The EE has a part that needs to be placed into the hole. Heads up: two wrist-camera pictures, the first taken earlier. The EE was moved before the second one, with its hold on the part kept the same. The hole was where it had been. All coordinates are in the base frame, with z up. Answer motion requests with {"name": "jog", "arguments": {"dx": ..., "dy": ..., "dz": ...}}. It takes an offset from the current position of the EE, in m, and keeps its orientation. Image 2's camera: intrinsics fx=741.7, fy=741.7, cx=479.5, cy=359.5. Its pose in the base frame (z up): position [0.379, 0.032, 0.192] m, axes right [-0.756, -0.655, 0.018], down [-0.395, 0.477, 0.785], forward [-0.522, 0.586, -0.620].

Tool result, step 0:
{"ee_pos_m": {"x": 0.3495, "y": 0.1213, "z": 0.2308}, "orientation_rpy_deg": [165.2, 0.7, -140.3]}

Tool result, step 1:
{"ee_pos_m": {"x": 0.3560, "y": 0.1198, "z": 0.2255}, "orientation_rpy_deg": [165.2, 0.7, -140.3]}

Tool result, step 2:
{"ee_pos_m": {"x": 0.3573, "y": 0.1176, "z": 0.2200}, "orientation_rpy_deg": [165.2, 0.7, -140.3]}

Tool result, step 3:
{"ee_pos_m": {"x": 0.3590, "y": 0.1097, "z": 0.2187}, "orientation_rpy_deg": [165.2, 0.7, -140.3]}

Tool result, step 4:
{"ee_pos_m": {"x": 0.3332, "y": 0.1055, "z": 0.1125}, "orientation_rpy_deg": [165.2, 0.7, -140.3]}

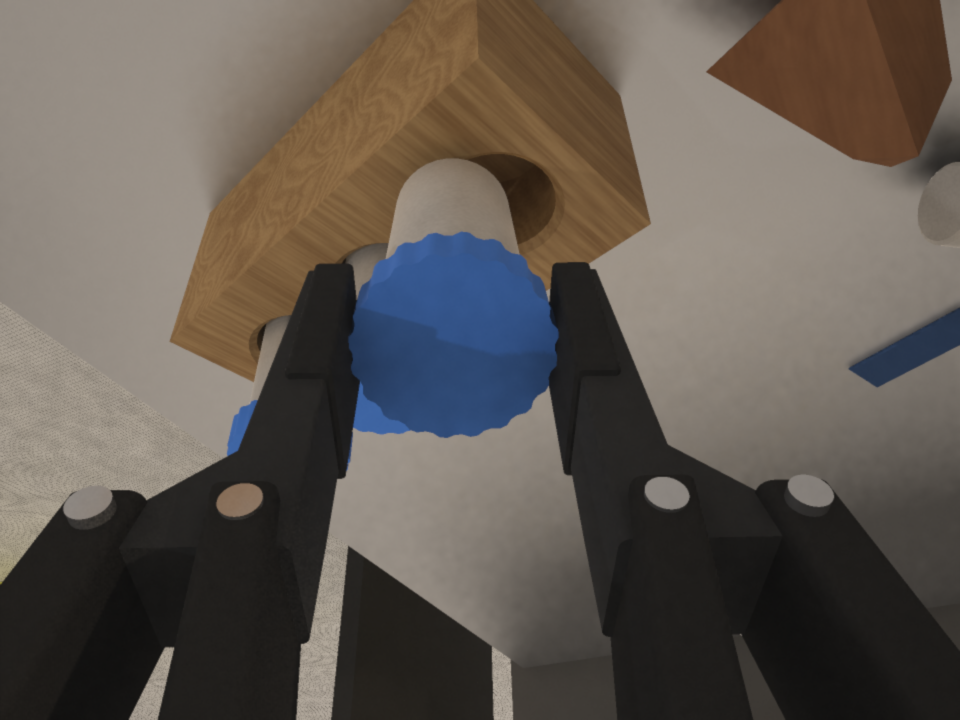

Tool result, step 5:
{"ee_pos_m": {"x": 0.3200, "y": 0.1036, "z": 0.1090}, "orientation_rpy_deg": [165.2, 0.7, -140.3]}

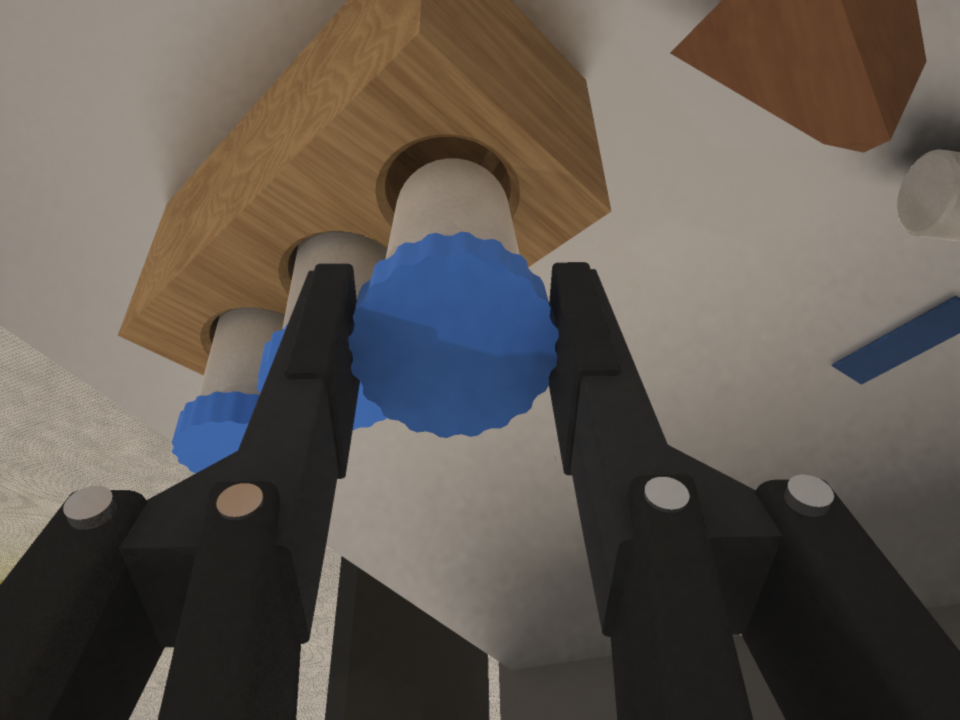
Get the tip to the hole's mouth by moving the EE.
{"name": "jog", "arguments": {"dx": 0.0017, "dy": -0.0004, "dz": -0.0045}}
